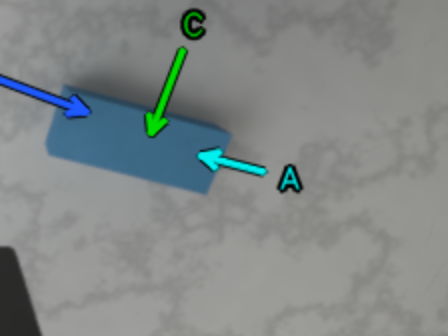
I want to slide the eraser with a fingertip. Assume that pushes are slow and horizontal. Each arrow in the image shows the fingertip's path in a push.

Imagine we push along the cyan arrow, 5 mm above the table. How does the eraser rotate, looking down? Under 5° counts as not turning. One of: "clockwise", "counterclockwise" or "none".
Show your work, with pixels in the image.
The push goes from [263, 171] to [201, 155].
In the image, it goes mostly left.
The center of mass is at [134, 139].
The push's line passes through the center of mass.
Pushing left, through the center of mass, slides it with almost no turn.
Answer: none
